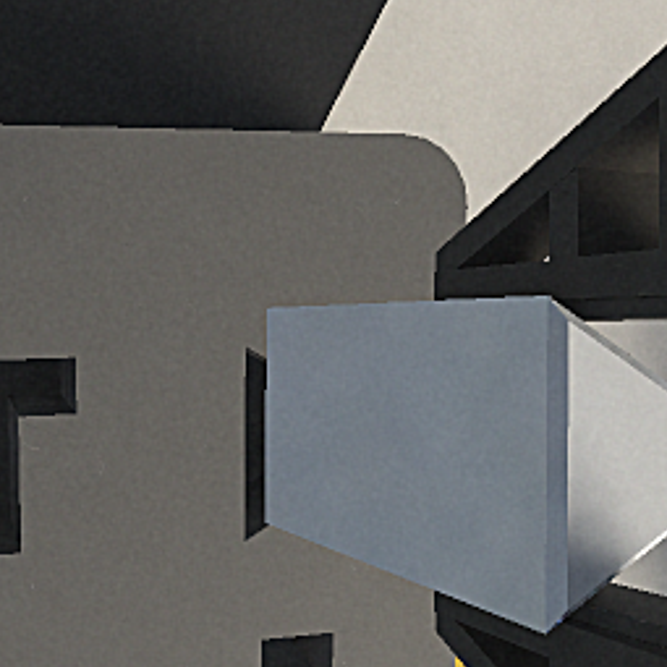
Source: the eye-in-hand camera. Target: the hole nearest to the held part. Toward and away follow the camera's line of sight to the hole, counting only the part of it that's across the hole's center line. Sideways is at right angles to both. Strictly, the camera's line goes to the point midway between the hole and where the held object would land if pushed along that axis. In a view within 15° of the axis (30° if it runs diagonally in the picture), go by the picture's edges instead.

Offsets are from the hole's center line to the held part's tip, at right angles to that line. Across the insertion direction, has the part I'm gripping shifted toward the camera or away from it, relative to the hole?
It has shifted toward the camera.
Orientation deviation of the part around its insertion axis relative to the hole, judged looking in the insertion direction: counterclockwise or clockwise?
clockwise
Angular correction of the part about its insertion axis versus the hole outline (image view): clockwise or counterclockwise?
counterclockwise
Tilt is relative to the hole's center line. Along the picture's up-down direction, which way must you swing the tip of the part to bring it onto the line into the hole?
Upward
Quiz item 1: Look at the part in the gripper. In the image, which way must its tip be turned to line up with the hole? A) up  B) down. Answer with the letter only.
A
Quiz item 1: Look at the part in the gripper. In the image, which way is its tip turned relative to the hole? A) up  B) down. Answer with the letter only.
B
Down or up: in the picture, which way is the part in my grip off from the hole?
up
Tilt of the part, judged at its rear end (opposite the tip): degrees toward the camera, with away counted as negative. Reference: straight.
-3°
